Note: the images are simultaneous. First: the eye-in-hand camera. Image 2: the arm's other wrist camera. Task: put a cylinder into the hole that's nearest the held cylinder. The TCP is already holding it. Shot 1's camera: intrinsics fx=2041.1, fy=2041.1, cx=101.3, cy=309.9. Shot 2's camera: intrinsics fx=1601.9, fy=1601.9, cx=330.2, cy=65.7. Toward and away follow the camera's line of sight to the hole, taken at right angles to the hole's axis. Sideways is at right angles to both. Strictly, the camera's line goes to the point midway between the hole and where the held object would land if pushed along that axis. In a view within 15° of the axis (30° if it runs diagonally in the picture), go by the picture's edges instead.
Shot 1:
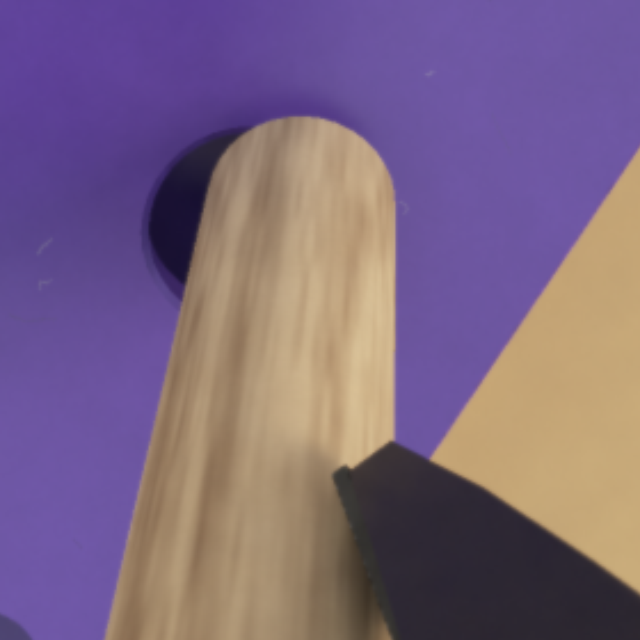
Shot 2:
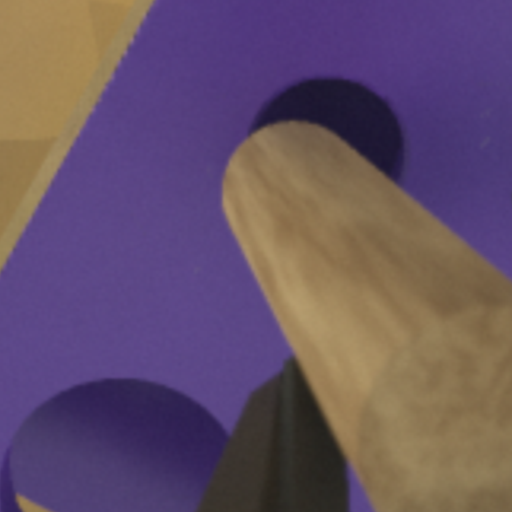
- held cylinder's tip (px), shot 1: (300, 205)
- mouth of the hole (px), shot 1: (248, 232)
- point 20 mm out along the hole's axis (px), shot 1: (271, 302)
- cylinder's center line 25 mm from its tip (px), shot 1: (285, 335)
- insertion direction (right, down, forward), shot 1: [-0.01, -0.30, 0.95]
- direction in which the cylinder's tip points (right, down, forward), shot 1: [0.13, -0.41, 0.90]
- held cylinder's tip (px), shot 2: (292, 191)
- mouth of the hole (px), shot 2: (328, 153)
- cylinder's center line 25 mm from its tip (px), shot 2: (329, 237)
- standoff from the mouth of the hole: 3.7 mm
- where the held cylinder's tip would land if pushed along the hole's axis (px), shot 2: (293, 182)
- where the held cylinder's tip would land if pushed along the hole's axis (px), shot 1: (295, 194)

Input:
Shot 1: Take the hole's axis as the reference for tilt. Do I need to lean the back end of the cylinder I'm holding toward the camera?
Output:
Yes.

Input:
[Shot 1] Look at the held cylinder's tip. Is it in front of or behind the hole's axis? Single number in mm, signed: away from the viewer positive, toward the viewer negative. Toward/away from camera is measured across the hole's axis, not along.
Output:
-1.6

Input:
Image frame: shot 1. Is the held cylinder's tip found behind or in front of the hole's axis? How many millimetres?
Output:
1.6 mm in front

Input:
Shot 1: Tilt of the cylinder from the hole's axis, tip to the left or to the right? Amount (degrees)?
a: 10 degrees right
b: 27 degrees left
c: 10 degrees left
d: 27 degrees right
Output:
a

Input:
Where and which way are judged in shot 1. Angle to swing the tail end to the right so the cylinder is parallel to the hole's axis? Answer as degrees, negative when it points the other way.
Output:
10
